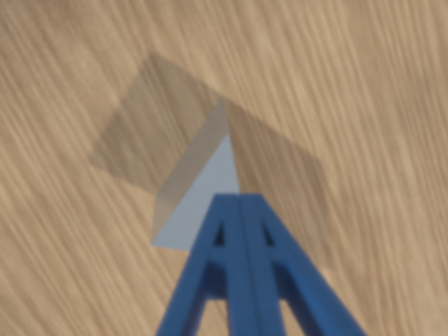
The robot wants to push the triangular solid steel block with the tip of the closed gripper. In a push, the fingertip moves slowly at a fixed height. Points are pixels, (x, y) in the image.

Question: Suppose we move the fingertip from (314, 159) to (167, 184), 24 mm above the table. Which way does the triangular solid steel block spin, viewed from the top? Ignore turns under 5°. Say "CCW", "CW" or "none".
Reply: CCW
